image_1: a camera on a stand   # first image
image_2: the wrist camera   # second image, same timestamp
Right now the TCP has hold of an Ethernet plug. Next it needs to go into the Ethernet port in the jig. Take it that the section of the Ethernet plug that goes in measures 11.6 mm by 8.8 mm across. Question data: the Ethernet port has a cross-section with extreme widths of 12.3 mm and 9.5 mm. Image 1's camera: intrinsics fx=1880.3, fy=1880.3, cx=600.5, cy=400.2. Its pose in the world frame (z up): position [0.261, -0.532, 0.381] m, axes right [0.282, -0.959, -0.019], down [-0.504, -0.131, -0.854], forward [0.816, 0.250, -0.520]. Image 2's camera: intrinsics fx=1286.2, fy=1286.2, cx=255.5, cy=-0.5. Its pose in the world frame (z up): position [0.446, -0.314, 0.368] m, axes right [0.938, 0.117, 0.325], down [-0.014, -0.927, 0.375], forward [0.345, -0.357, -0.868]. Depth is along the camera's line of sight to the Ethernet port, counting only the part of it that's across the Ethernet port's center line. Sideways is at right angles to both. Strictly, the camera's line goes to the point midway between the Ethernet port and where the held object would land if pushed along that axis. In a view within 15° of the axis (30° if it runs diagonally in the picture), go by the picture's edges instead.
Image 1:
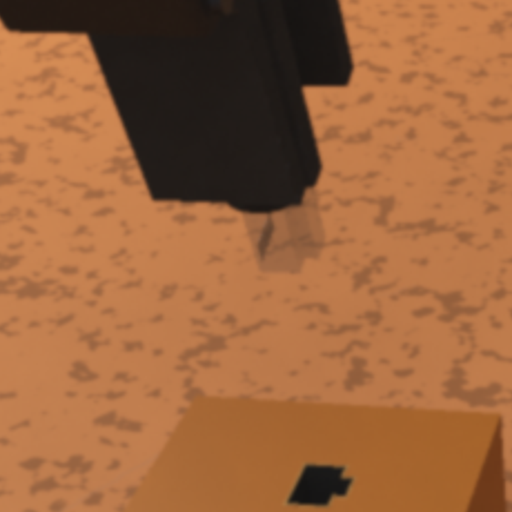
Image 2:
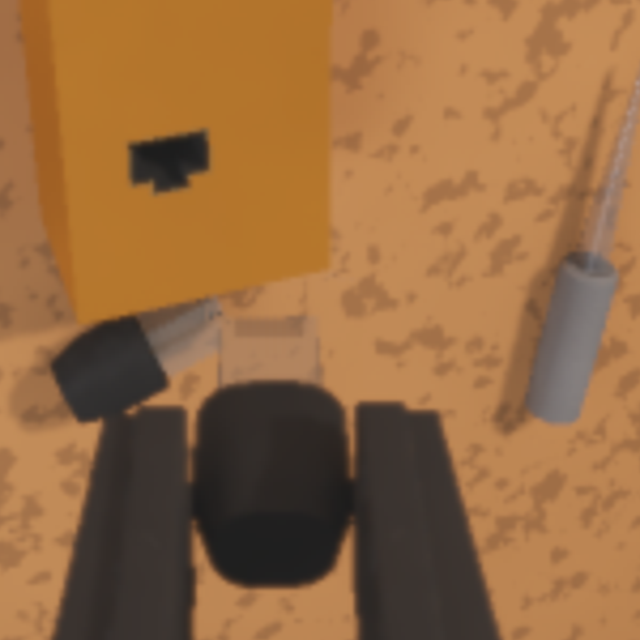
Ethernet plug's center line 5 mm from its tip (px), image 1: (282, 224)
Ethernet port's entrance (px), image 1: (316, 485)
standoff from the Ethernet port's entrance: 45 mm
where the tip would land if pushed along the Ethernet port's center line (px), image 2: (169, 158)
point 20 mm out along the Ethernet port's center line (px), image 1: (304, 384)
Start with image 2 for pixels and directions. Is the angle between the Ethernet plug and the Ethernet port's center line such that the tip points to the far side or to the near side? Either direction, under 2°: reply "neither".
far side
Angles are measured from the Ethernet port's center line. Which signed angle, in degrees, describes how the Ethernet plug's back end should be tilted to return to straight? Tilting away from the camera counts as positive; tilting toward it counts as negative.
+8°
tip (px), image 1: (289, 247)
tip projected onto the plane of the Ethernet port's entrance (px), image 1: (317, 485)
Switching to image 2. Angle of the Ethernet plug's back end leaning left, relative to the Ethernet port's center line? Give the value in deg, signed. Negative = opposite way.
17
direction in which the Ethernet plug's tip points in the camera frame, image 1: [0.07, 0.64, 0.76]
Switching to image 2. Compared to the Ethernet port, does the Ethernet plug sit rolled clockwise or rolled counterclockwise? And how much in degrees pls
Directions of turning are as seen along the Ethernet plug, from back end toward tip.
0°
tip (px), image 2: (269, 338)
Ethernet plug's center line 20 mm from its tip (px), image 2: (271, 457)
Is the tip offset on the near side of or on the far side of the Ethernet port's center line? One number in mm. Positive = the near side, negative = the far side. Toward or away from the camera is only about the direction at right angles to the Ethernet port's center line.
0
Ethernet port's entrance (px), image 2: (169, 157)
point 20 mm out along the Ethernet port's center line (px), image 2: (208, 227)
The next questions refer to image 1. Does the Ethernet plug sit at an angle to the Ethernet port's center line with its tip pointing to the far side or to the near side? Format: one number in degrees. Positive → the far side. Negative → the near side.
18
